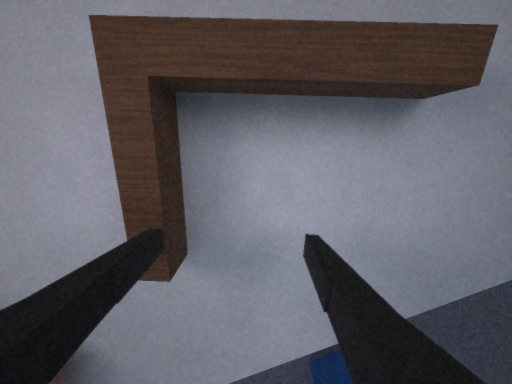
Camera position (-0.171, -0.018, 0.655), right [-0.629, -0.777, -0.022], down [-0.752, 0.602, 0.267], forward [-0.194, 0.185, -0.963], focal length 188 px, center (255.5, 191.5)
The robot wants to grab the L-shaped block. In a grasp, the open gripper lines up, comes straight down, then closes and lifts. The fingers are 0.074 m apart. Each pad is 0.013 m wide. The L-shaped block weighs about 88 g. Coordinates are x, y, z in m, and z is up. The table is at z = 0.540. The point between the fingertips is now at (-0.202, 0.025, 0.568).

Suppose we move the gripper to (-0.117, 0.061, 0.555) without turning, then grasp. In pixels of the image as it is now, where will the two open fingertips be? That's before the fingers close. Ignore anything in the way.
(15, 152) and (151, 157)

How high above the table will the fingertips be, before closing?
0.015 m

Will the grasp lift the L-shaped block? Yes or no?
No
